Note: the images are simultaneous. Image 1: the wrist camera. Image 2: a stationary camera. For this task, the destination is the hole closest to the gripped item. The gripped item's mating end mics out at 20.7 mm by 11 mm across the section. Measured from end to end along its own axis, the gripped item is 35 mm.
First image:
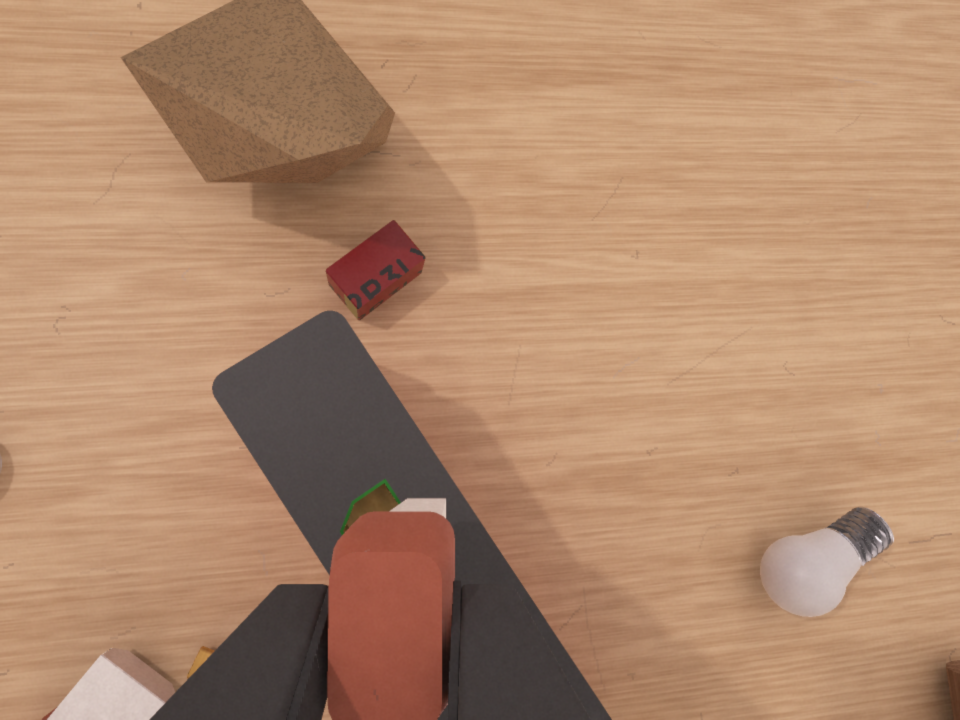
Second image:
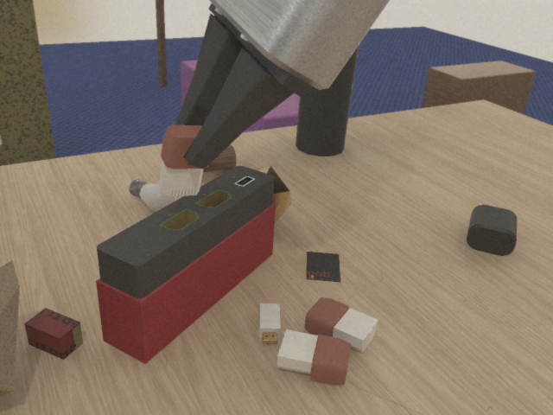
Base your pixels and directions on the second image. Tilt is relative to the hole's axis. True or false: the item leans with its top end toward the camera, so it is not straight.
True
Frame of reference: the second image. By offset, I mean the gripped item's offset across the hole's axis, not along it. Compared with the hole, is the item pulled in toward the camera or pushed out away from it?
Pushed out
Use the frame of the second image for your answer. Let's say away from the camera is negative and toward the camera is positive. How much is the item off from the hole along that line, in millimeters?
-3.6 mm
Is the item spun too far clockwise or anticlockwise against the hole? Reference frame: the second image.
clockwise
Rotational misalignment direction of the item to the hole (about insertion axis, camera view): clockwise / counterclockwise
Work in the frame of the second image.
clockwise
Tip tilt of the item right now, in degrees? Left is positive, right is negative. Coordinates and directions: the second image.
+9°
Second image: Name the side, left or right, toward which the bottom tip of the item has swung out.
left
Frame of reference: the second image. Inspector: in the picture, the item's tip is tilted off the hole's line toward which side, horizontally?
Left
